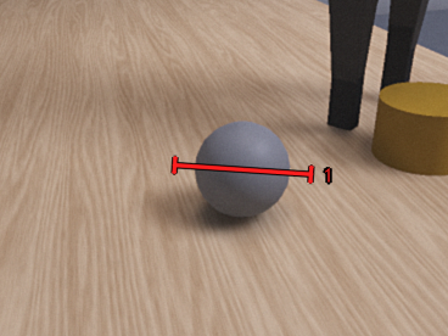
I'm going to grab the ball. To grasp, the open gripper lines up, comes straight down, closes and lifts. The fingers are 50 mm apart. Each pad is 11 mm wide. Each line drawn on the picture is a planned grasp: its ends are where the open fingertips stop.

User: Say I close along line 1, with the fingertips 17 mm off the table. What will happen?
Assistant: It's held firmly, and lifts cleanly.
